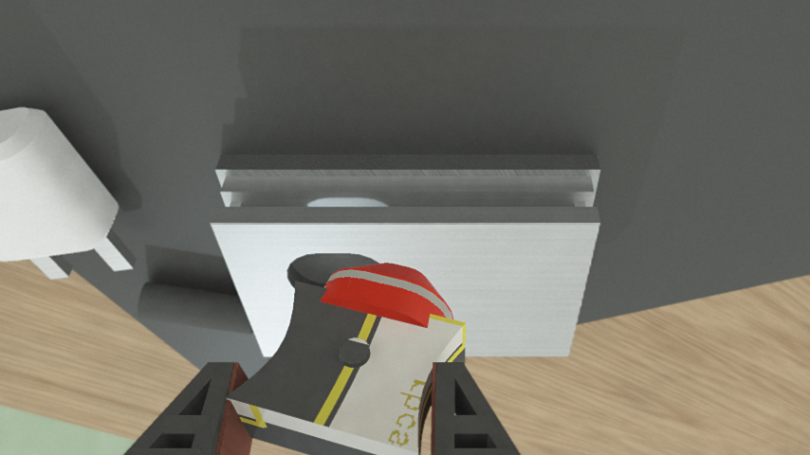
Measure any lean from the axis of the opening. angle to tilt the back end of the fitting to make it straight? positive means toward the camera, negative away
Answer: +3°
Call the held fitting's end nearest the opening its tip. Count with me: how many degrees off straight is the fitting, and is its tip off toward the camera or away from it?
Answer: 3 degrees, toward the camera.
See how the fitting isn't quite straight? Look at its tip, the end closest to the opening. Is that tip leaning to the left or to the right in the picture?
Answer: Right
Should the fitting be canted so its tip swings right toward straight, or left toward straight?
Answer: Left
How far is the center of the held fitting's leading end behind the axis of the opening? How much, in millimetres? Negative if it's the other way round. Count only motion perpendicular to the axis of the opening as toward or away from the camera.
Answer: -39.8
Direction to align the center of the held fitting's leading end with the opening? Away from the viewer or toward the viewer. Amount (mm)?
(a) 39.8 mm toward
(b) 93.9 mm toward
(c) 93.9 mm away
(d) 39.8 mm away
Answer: d
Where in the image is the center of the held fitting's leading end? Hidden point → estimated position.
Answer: (402, 278)
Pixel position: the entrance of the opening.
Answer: (338, 278)
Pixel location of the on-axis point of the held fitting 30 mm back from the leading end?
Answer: (346, 398)
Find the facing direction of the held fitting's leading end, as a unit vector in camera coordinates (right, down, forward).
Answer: [0.29, -0.73, 0.62]
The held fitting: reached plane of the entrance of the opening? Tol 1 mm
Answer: No
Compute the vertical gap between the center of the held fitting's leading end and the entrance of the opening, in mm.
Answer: 30.9 mm
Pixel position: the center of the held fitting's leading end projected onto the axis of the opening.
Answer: (323, 371)
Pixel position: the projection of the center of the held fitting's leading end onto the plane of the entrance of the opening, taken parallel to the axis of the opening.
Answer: (408, 181)
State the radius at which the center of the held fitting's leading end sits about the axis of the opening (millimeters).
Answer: 42.7 mm
